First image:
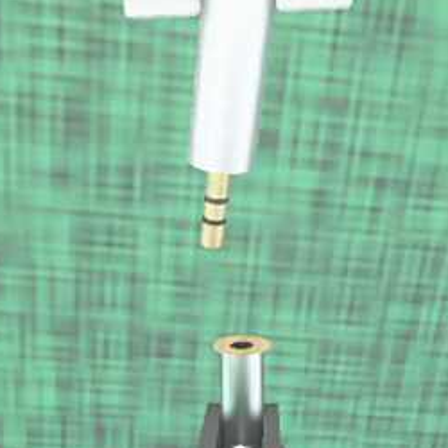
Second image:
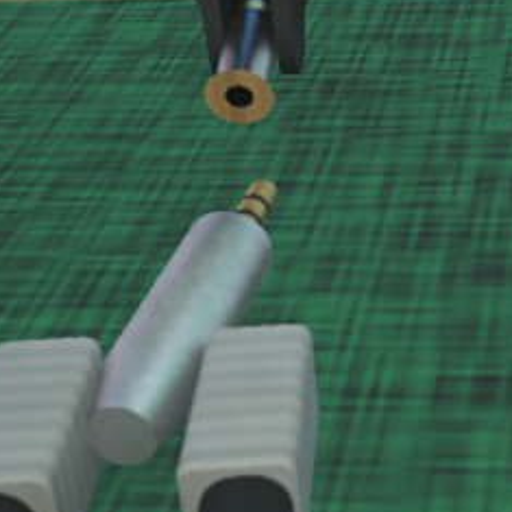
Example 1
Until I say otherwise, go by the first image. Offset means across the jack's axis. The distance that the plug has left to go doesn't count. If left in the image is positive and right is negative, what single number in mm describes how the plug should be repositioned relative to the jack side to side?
-4.6 mm

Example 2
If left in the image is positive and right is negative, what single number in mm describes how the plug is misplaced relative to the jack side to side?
+4.6 mm

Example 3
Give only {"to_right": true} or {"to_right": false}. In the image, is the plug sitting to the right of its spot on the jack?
{"to_right": false}

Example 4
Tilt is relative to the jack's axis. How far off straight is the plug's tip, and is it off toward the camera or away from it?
15°, away from the camera

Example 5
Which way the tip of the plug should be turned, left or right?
It should be turned to the right.

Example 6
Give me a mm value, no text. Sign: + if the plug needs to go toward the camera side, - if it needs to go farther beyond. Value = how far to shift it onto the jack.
2.6
